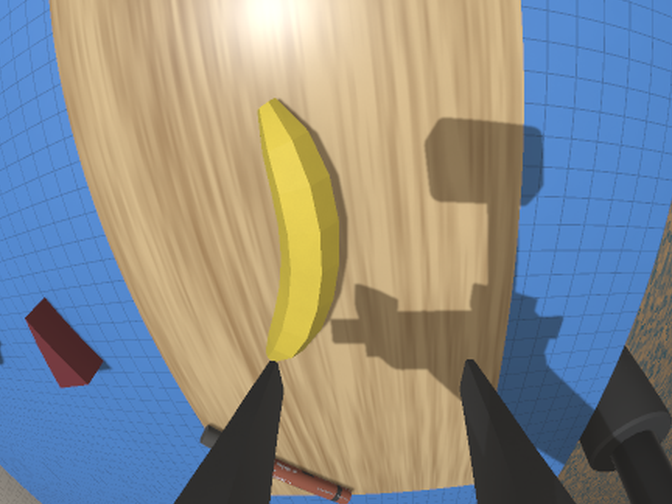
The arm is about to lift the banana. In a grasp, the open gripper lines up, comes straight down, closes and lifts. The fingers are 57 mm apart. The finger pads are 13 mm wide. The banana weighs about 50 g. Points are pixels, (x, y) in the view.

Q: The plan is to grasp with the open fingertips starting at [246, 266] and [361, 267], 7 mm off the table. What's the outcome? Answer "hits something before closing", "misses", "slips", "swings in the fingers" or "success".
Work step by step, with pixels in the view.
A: Way in: clear.
The fingers overlap it by 17 mm from their tips.
Width at the pads: 29 mm
Once gripped, the pads press on it about 5° from head-on.
Weight: about 50 g
Center of mass: [298, 258], 8 mm horizontally from the middle of where it's gripped
The pads can hold that.
Answer: success
